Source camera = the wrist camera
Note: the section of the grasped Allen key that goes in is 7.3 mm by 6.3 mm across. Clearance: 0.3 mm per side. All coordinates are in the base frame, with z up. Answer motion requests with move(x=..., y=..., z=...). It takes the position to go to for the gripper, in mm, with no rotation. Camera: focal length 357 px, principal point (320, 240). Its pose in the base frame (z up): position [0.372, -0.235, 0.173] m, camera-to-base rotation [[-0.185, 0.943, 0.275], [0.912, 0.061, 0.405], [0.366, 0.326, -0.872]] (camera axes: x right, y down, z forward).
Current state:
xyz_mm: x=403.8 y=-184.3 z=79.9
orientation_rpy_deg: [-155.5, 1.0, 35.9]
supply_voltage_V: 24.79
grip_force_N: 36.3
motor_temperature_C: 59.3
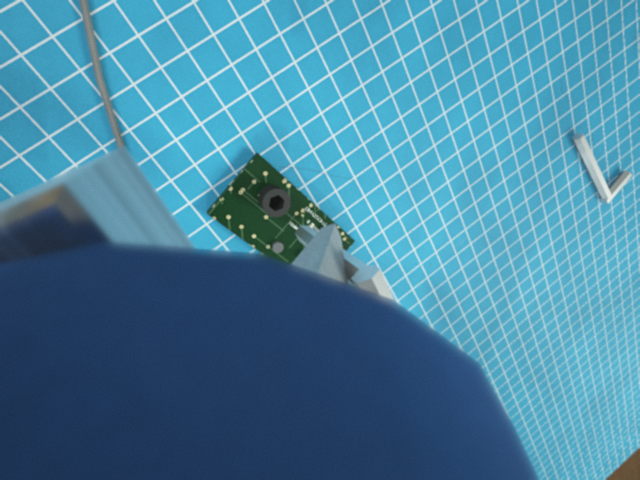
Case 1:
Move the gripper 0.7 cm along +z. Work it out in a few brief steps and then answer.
Now at x=403.8 y=-184.3 z=79.9
Move by x=0.0 y=0.0 z=7.0
x: 403.8 + 0.0 = 403.8
y: -184.3 + 0.0 = -184.3
z: 79.9 + 7.0 = 86.9
Answer: move(x=403.8, y=-184.3, z=86.9)
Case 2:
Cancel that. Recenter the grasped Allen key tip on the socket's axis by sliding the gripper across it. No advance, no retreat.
move(x=398.0, y=-189.6, z=79.9)
